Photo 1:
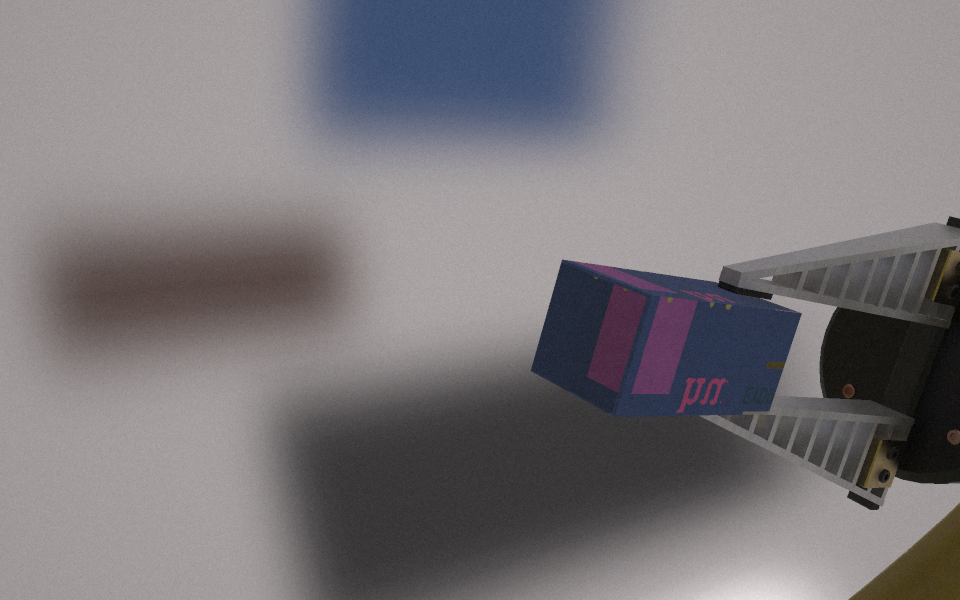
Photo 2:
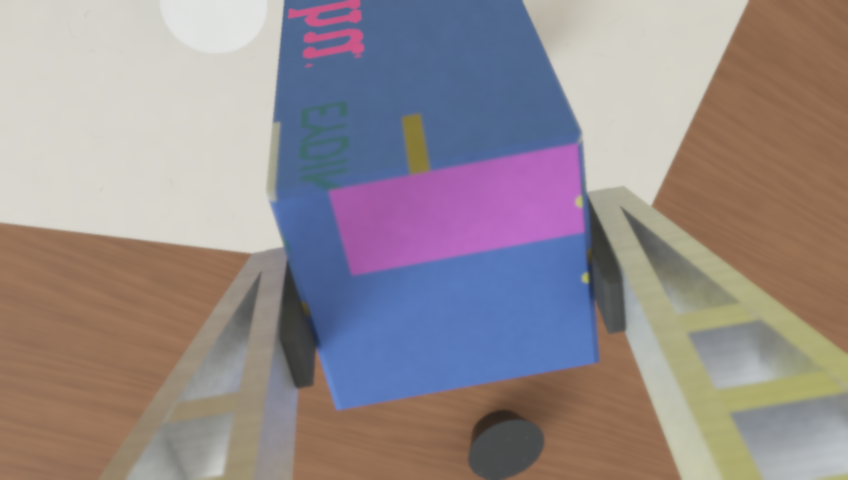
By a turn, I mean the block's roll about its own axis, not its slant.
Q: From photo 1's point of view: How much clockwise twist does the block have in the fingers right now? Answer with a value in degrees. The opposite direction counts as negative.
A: 0
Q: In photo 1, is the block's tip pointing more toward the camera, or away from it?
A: Toward
